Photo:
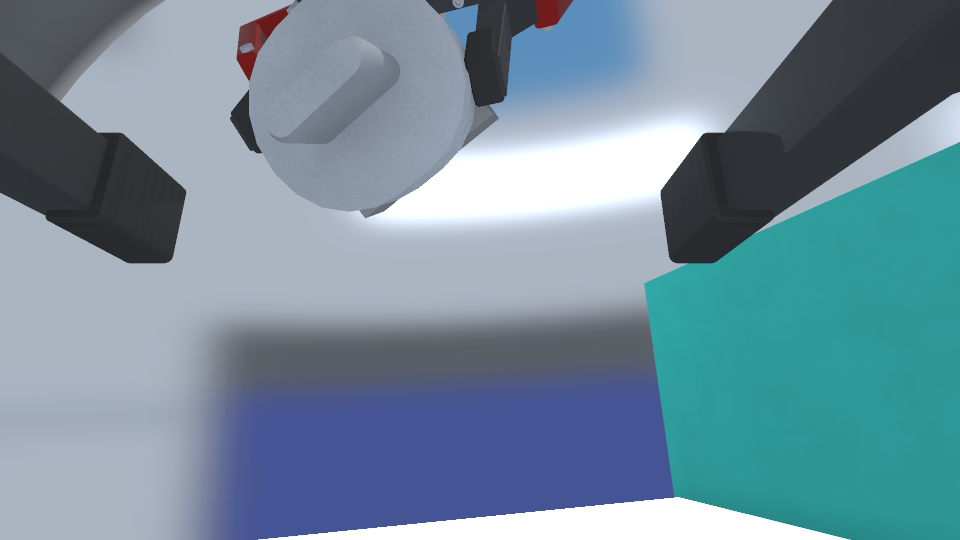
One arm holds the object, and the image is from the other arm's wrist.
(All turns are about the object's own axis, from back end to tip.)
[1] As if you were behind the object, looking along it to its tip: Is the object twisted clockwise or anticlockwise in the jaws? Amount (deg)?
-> Clockwise, 27°
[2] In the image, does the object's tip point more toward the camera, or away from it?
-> Toward
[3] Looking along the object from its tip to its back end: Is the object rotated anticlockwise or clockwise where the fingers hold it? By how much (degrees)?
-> Anticlockwise, 27°
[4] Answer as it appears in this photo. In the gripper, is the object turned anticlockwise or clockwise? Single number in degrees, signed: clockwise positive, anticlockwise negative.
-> -27
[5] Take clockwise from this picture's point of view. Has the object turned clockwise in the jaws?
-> No
